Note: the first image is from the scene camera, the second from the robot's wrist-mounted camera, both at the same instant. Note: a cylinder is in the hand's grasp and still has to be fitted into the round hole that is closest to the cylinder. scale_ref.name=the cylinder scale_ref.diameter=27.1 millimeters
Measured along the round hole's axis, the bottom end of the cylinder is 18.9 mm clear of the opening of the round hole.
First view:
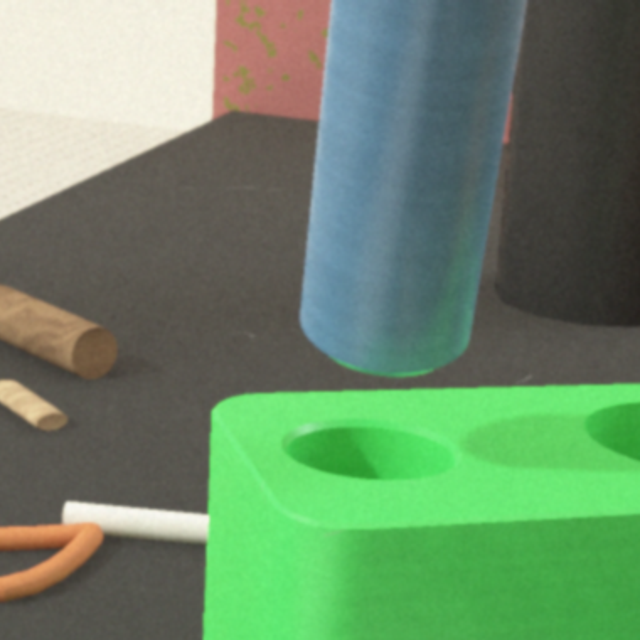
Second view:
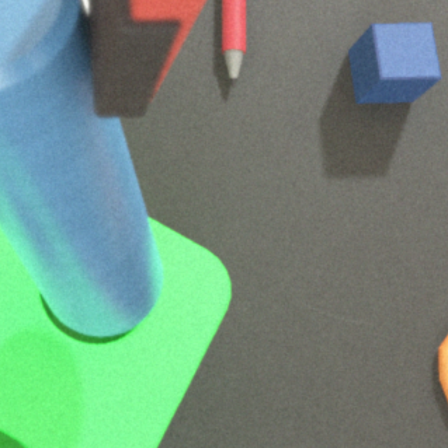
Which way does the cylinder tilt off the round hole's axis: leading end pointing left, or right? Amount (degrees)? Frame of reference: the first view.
3 degrees left
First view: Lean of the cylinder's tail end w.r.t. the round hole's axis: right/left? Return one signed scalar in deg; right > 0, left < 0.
3
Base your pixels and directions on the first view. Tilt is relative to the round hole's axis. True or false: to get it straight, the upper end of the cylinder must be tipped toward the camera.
False
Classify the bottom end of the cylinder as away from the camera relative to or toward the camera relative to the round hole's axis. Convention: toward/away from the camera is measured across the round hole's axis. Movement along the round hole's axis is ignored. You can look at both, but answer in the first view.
away
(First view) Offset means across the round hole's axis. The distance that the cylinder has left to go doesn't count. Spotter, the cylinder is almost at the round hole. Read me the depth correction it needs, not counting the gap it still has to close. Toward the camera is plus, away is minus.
+1.0 mm
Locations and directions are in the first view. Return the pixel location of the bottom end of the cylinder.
[384, 334]
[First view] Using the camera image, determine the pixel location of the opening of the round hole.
[371, 448]
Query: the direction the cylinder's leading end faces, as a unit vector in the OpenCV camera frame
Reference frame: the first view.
[-0.16, 0.78, 0.61]
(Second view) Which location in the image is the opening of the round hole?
[95, 286]
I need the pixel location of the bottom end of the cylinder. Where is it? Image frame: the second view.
[103, 279]
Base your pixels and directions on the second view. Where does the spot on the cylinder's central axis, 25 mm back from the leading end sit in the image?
[85, 238]
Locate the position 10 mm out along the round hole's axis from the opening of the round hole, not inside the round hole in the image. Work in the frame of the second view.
[98, 280]
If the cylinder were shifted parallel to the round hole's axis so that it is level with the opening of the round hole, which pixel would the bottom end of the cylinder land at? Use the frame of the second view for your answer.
[96, 291]
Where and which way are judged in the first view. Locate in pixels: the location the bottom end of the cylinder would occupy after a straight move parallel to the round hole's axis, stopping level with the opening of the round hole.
[376, 446]
